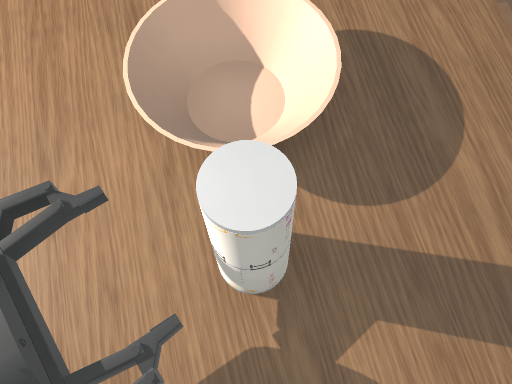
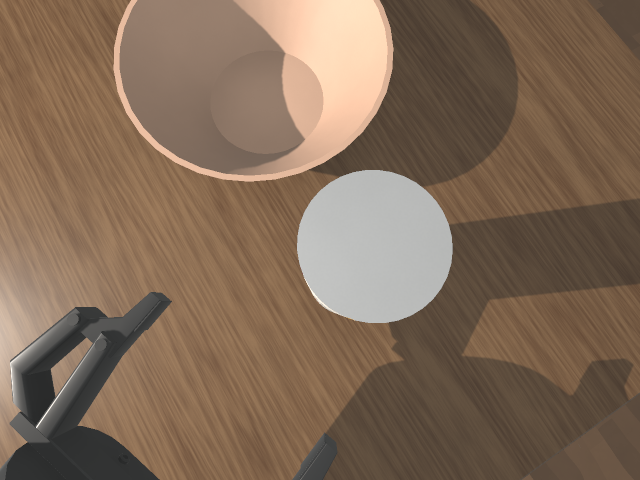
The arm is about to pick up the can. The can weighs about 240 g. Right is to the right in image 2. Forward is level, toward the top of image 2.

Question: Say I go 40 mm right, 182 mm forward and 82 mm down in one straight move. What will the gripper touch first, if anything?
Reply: The can
